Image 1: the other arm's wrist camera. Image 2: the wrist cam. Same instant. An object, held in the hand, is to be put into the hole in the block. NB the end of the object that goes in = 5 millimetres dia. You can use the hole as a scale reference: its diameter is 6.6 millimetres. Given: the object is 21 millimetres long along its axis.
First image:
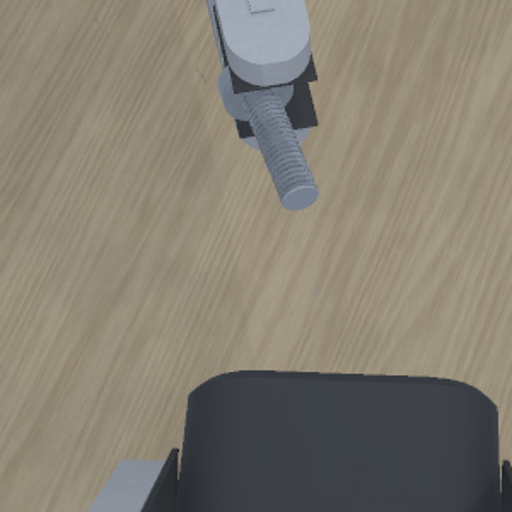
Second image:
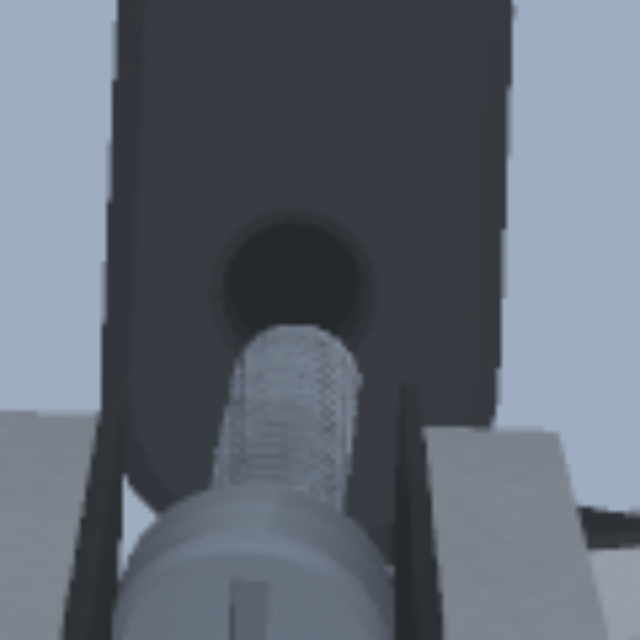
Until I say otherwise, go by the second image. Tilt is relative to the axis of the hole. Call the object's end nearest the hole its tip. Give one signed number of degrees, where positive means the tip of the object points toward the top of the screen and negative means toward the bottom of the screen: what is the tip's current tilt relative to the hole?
21
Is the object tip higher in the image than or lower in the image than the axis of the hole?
lower
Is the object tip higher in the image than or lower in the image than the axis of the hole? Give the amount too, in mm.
lower, 1.7 mm
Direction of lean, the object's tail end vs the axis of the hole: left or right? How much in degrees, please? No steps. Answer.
left, 4°
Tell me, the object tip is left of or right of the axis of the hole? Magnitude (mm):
right, 0.2 mm
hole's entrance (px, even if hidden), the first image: (302, 400)
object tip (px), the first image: (300, 199)
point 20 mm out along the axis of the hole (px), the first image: (311, 245)
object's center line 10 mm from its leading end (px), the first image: (276, 138)
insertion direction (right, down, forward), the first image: [-0.03, 0.88, -0.48]
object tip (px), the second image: (296, 379)
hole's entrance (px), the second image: (293, 294)
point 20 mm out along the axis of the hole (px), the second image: (291, 324)
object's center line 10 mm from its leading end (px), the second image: (275, 503)
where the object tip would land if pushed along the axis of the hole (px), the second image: (298, 330)
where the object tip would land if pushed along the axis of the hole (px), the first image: (287, 398)
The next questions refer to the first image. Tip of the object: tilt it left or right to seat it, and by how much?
Left by 21°
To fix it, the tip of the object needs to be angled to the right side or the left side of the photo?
It needs to be angled to the left side.
